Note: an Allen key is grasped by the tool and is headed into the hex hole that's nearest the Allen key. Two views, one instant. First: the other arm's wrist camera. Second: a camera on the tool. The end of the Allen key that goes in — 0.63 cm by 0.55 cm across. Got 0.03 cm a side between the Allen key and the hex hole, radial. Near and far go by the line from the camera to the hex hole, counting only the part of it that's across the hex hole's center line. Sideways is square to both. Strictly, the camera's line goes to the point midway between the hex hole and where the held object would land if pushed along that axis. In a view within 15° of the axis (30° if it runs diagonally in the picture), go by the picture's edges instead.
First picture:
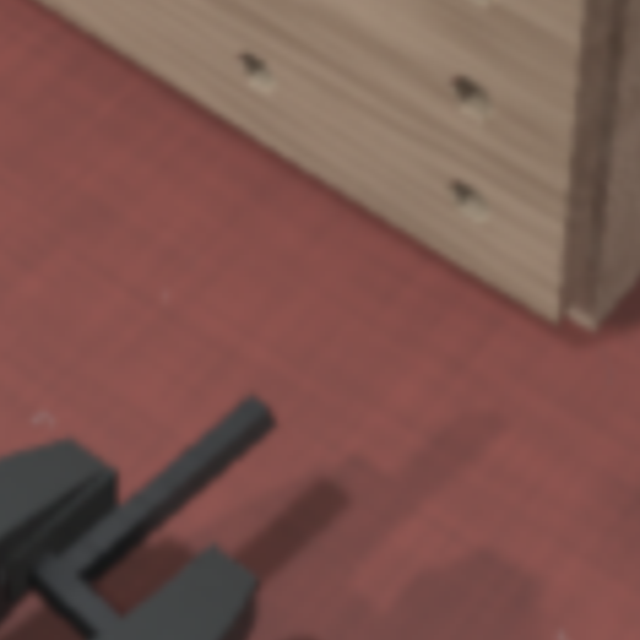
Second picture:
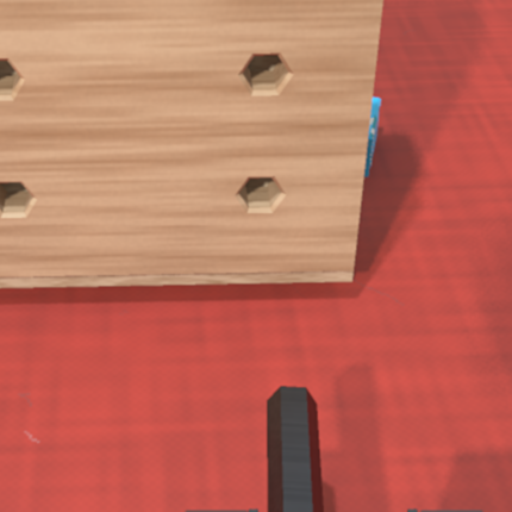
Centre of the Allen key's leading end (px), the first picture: [263, 410]
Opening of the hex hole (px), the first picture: [468, 201]
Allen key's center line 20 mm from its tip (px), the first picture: [152, 505]
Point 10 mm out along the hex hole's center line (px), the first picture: [425, 245]
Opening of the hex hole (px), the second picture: [260, 195]
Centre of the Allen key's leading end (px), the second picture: [291, 399]
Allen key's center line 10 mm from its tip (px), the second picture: [293, 462]
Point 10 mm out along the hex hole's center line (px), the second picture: [266, 233]
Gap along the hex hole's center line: 44.8 mm
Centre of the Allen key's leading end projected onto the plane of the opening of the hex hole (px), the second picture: [260, 193]
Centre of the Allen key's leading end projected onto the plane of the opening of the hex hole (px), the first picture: [468, 200]

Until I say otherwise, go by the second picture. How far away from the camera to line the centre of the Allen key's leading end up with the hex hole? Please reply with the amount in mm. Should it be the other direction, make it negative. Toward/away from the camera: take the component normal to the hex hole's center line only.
+0.3

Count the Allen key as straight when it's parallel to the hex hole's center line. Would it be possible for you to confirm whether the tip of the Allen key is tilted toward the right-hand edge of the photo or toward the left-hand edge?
It is tilted toward the right-hand edge.

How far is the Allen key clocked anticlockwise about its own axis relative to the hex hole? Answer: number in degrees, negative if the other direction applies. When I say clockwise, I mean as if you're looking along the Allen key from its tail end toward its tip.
-1
